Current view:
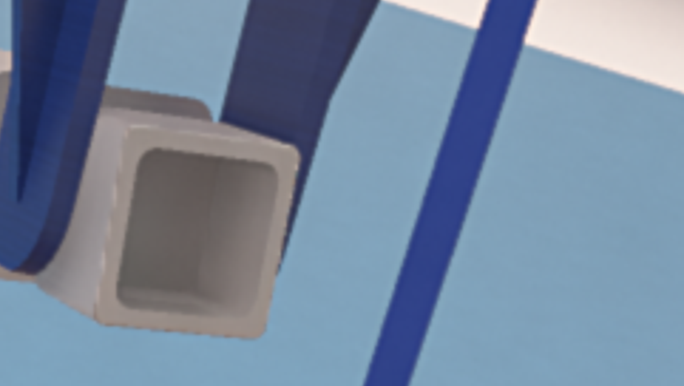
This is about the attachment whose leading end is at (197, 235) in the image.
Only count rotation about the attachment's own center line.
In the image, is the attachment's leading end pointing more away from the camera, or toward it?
Toward

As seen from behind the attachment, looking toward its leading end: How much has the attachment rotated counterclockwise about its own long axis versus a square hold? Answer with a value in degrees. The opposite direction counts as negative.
-5

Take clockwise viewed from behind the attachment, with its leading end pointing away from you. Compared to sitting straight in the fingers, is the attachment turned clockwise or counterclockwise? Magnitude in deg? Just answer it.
5 degrees clockwise
